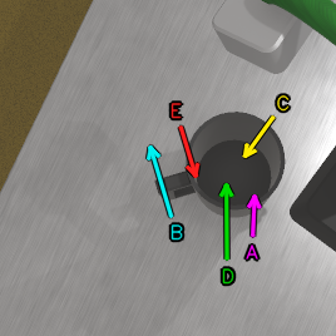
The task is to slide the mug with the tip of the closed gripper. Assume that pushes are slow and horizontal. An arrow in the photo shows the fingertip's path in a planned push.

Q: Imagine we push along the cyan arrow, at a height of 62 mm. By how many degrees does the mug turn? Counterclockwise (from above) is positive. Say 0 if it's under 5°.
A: -38
